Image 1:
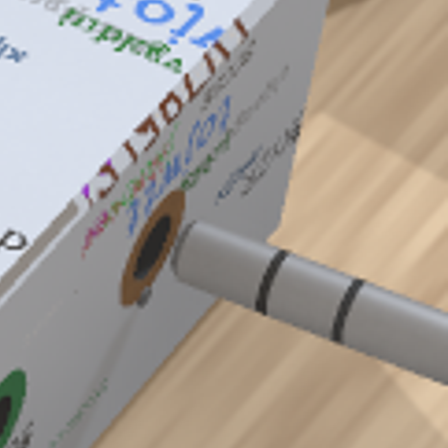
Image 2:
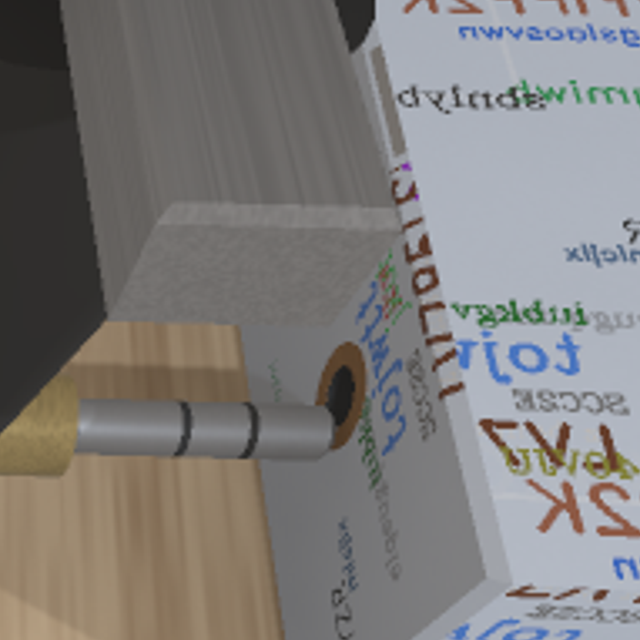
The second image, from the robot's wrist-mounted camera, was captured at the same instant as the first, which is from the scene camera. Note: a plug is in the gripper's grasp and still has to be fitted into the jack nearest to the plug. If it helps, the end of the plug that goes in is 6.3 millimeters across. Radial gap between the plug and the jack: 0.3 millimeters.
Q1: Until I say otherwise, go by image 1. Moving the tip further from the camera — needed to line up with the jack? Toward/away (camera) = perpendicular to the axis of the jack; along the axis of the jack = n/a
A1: No
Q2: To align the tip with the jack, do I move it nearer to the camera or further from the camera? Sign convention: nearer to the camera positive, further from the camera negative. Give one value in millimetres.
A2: 4.1
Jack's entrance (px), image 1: (152, 247)
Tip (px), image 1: (181, 246)
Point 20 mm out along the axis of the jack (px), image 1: (347, 340)
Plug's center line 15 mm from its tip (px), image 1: (331, 304)
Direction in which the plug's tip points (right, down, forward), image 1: [-0.84, -0.33, 0.42]
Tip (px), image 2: (325, 433)
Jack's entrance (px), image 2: (339, 396)
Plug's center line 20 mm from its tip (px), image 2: (149, 428)
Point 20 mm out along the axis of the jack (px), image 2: (160, 389)
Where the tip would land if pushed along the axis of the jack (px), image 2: (337, 434)
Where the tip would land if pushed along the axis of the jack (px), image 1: (168, 240)
